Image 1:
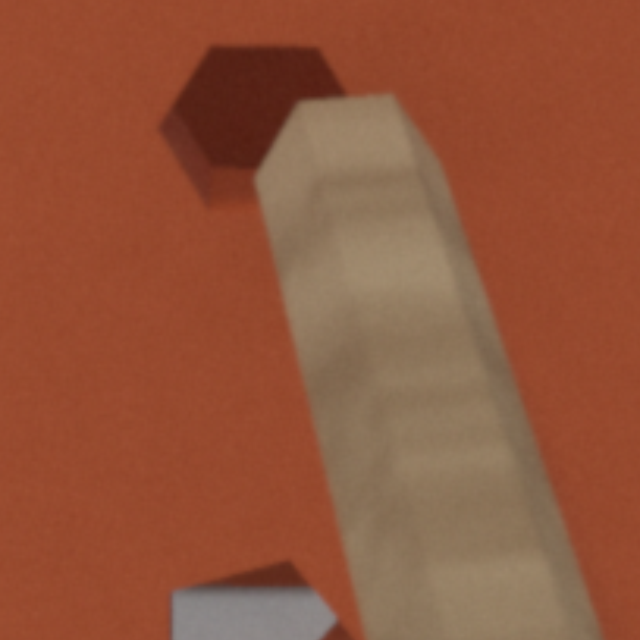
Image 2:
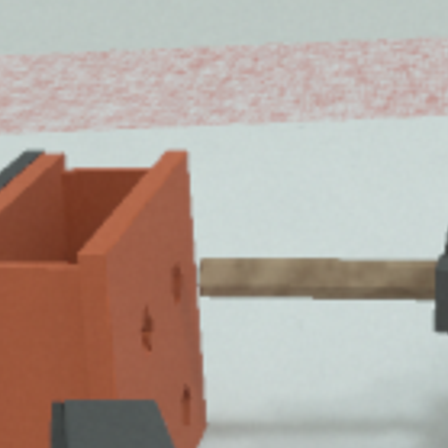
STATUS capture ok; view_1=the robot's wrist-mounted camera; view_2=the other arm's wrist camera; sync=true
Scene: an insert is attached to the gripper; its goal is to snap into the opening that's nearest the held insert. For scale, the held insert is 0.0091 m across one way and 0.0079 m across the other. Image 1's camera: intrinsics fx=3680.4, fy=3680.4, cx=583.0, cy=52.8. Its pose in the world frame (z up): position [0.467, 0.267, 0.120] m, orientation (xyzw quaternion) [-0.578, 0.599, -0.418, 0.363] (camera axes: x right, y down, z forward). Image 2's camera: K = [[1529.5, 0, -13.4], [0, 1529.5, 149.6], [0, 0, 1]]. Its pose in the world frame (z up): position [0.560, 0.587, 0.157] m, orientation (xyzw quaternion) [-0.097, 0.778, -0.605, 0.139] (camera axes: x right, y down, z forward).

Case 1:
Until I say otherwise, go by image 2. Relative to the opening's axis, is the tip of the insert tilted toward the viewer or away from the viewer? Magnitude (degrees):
Toward, 8°

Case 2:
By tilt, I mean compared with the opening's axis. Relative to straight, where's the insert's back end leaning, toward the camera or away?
It's leaning away from the camera.

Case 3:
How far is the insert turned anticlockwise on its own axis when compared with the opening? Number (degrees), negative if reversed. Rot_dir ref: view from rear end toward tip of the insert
3

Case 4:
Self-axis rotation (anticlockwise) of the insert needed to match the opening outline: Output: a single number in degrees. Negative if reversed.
-3

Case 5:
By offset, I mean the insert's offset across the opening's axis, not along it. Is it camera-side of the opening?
No.
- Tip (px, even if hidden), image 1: (346, 166)
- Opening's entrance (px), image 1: (263, 130)
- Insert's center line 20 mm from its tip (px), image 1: (407, 374)
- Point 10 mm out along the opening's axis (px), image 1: (260, 216)
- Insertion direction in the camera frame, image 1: [-0.07, -0.39, 0.92]
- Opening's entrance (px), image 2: (177, 283)
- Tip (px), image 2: (199, 277)
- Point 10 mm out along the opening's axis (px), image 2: (221, 283)
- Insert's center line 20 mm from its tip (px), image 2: (290, 278)
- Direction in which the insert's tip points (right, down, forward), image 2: [-0.98, 0.00, 0.21]
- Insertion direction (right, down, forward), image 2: [-0.94, 0.02, 0.33]
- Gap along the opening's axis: 4.4 mm
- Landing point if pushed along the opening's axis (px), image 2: (180, 276)
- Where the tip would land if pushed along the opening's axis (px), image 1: (345, 129)
